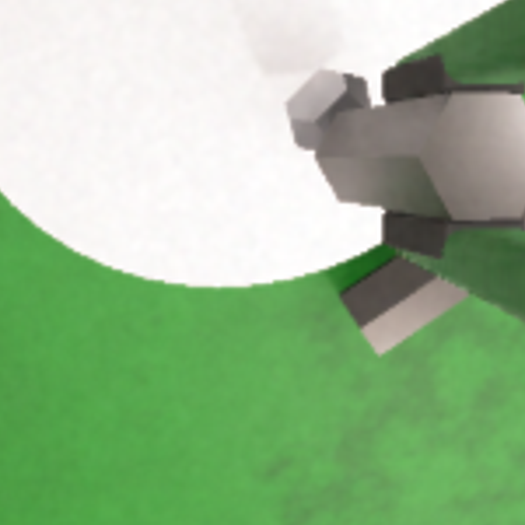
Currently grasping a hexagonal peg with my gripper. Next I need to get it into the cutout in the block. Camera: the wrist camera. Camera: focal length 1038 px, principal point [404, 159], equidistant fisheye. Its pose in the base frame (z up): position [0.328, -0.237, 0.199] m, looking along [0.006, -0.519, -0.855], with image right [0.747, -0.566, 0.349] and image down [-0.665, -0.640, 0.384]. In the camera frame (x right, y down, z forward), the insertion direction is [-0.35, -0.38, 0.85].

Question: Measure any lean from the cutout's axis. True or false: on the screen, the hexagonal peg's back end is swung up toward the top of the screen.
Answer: True

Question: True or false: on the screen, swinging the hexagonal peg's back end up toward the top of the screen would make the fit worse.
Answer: True

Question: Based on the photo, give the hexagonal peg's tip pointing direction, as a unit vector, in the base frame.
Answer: [-0.22, -0.32, -0.92]

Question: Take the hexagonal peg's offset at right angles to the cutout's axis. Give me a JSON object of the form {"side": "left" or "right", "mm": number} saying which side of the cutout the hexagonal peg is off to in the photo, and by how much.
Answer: {"side": "right", "mm": 1.5}

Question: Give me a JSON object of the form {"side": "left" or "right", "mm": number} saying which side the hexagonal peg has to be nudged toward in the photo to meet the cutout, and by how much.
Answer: {"side": "left", "mm": 1.5}

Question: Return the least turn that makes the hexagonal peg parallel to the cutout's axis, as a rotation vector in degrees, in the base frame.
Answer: [19, -13, 0]

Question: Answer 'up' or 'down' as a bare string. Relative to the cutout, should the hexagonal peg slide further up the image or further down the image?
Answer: up

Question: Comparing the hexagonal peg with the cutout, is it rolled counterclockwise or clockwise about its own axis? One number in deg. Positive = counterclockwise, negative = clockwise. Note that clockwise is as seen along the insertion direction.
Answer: 11

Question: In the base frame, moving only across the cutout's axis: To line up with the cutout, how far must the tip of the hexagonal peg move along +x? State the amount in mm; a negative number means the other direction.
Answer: 0.9
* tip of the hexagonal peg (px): [362, 157]
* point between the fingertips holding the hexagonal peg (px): [418, 156]
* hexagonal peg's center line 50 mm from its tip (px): [462, 156]
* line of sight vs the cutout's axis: 27°
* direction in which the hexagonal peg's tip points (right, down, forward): [-0.31, 0.00, 0.95]
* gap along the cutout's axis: 14.9 mm
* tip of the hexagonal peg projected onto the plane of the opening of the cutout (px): [338, 127]
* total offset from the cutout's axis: 3.7 mm
